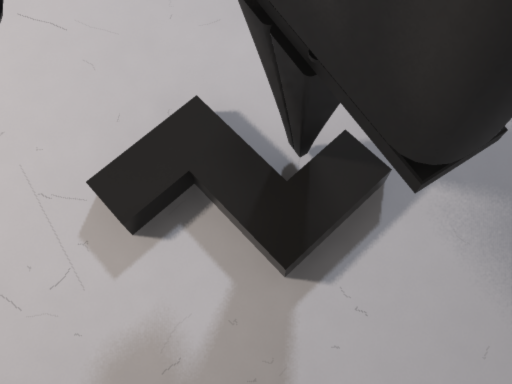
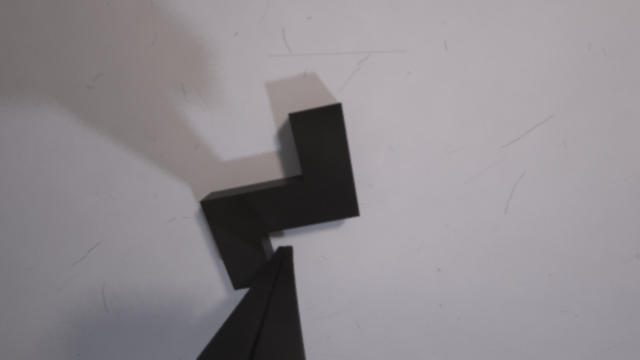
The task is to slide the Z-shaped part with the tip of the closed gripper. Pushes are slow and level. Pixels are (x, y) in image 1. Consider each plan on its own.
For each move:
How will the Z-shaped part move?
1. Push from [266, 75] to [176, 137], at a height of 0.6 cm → It slides, and turns counterclockwise by about 20° (seen from above).
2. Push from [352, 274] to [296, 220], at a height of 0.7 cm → It slides along with almost no turn.
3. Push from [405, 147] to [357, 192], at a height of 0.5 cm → It slides, and turns clockwise by about 10° (seen from above).
